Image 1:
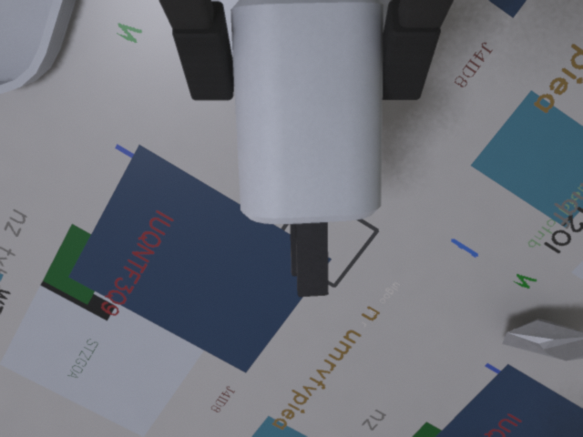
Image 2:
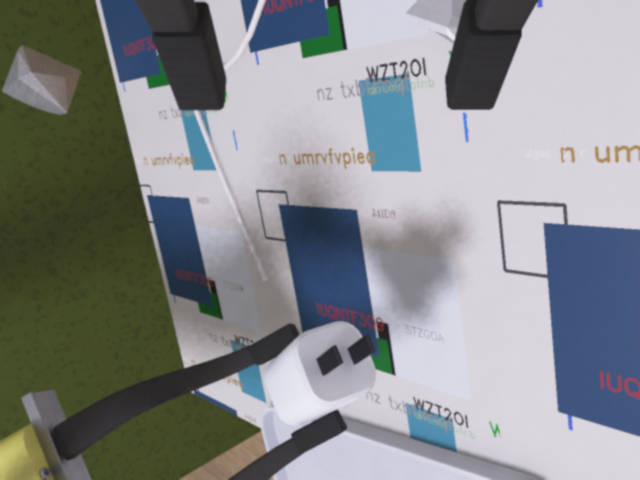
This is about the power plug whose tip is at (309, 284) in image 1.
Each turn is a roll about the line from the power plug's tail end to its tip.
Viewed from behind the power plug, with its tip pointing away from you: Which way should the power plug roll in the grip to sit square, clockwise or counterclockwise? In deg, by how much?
Clockwise, 6.9°
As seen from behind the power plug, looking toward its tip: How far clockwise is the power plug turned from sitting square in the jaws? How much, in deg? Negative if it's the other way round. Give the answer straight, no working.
-6.9
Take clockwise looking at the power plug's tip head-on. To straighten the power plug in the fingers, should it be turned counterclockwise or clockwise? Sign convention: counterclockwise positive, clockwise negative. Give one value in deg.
6.9
